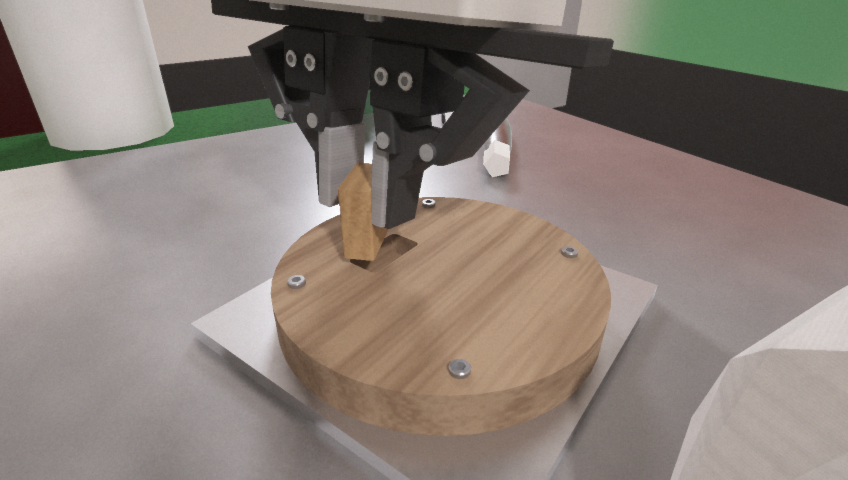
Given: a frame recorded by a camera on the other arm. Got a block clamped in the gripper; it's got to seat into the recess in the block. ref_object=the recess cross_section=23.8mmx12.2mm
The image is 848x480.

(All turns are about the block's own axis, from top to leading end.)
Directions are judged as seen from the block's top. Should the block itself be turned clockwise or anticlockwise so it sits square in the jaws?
Clockwise
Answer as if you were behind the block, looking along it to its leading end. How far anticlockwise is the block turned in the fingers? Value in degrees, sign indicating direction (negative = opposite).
28
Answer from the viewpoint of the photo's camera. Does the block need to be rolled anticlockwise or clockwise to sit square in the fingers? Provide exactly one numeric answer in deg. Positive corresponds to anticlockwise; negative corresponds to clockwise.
-28
